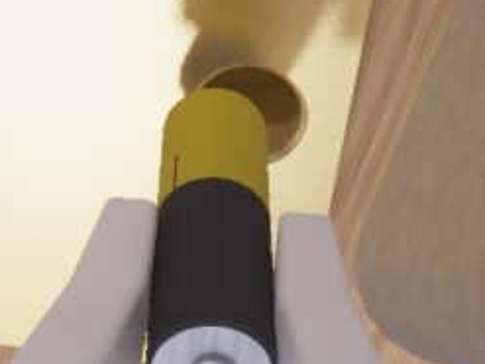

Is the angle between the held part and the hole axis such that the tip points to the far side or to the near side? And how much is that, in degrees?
Far side, 1.0 deg

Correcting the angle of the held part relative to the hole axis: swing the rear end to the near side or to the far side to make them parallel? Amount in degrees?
Far side, 1.0 deg

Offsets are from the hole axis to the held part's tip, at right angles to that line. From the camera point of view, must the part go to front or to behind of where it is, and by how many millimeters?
To behind, 1.6 mm

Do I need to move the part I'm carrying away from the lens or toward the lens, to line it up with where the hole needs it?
I need to move it away from the lens.

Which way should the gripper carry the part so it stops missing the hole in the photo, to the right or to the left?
It should carry it to the right.

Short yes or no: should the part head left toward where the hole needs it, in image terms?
No

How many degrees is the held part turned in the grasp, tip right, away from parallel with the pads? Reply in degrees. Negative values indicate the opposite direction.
-2.5
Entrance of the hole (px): [247, 116]
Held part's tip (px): [214, 132]
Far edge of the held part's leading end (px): [211, 176]
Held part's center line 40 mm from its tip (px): [212, 315]
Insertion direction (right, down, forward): [0.04, -0.55, 0.83]
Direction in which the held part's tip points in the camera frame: [0.00, -0.54, 0.84]
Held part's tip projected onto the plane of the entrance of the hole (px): [217, 104]
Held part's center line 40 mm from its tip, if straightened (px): [196, 319]
